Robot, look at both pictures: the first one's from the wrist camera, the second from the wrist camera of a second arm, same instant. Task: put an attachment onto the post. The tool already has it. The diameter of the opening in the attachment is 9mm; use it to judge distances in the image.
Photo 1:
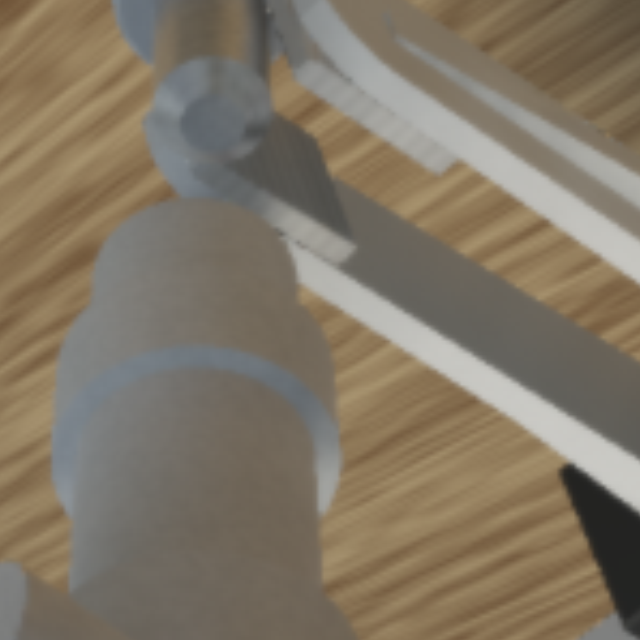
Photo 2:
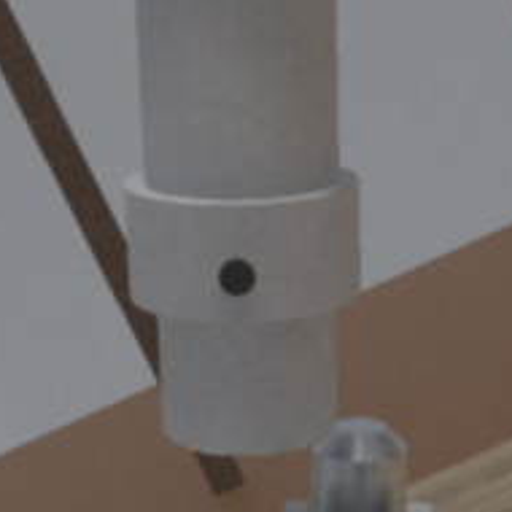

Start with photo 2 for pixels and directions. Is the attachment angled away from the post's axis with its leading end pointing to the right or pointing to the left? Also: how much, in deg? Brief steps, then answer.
Leading end at (250, 426)
30 mm back along its center line: (238, 81)
If it were straight, that would be at (247, 81)
The difference has a component of 8.7 px to the left
At about 12.21 px/mm, that's 8.7 / 12.21 = 0.7 mm
Its back end leans asin(0.7 / 30) = 1° that way, so its leading end points to the right
Answer: Right, 1°
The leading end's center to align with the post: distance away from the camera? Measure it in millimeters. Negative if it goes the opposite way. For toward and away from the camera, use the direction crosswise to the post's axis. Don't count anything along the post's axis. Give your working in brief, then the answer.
Photo 2: leading end at (250, 426), post at (360, 426)
Photo 1: leading end at (194, 282), post at (212, 124)
Let g be the gap along the axis, d the offset away from photo 2's camera, and s the offset to the right in photo 2
s ≈ -9.8 mm
In photo 2 it looks -0.2 mm out along the axis: 0.95 g + 0.32 d + 0.01 s = -0.2
In photo 1 it looks 11.5 mm out along the axis: 0.48 g - 0.59 d - 0.64 s = 11.5
Solving: g = 2.3 mm, d = -7.0 mm
Answer: 7.0
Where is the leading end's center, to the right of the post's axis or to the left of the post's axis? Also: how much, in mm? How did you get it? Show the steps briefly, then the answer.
Leading end at (250, 426), post at (360, 426)
Gap along the axis ≈ 2.2 mm
Pushed straight on, it lands at (250, 450)
Its miss has a component of 109.1 px to the left
Scale that way ≈ 11.11 px/mm
Offset = 109.1 / 11.11 = 9.8 mm
Answer: Left, 9.8 mm
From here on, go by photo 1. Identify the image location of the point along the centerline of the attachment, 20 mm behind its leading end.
(195, 447)
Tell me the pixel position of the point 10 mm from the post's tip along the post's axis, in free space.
(214, 195)
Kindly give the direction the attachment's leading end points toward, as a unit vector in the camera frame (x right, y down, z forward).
[0.02, -0.63, 0.77]
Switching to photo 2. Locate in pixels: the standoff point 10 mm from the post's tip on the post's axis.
(361, 321)
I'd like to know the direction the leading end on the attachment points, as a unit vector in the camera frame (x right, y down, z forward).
[0.01, 0.95, 0.32]
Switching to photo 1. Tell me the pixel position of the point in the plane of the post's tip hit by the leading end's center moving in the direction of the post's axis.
(194, 266)
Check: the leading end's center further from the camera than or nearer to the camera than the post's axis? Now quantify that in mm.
Further, 11.9 mm
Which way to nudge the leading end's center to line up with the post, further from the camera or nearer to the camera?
Nearer
